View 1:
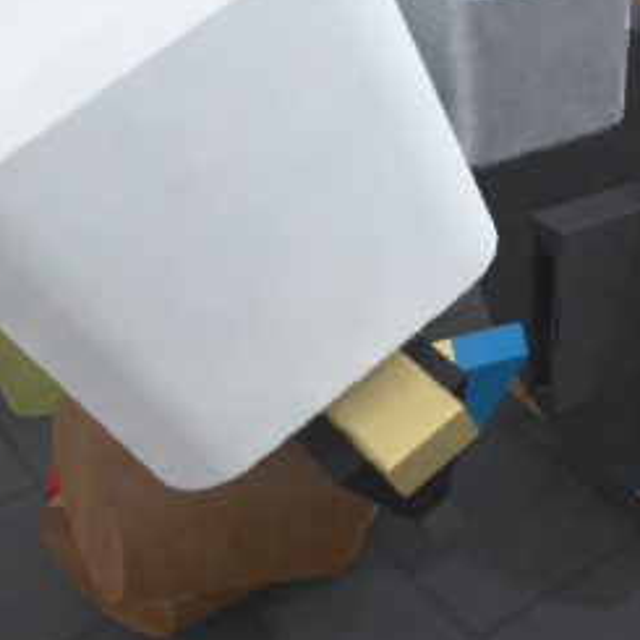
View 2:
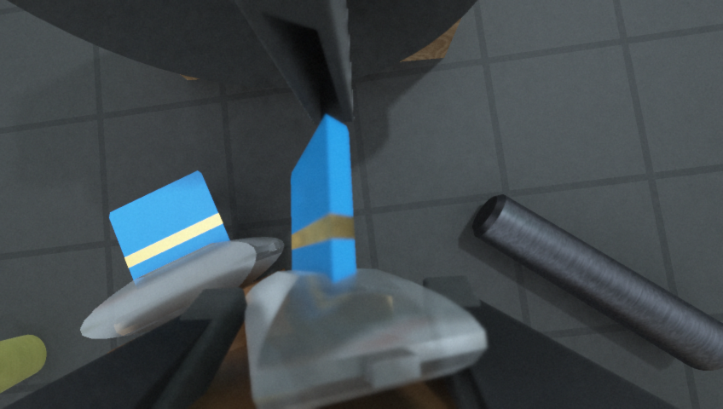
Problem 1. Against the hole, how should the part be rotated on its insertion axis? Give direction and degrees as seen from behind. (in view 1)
Anticlockwise 25°

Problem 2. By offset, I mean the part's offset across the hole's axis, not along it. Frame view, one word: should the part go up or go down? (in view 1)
up

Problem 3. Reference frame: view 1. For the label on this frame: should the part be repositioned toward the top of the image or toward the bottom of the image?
Top

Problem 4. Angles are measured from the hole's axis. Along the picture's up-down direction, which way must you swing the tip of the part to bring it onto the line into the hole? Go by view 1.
Upward

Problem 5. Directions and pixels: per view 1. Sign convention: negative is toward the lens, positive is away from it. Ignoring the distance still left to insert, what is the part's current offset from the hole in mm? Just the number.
11.9

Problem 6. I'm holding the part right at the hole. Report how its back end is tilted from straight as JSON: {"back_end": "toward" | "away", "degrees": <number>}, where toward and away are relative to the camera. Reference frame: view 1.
{"back_end": "toward", "degrees": 5}
